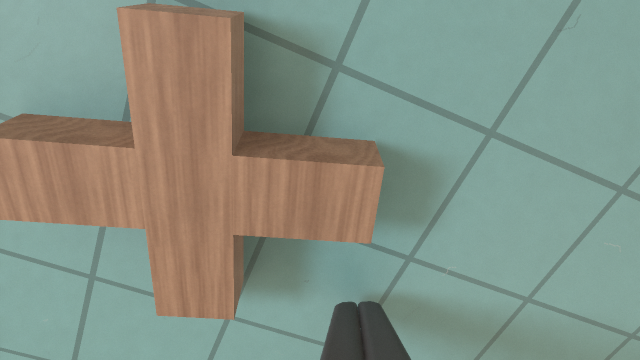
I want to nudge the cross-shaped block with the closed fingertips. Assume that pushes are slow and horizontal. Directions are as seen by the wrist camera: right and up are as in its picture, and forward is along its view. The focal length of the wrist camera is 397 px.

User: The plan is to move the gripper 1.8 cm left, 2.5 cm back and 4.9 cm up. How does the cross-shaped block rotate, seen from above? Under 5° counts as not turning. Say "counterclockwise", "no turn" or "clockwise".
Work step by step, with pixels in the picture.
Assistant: The push goes from (357, 311) to (286, 124).
In the picture, it goes mostly up.
The center of mass is at (196, 178).
The push's line passes right of the center of mass.
Pushing up, right of the center of mass, turns it counterclockwise.
Answer: counterclockwise
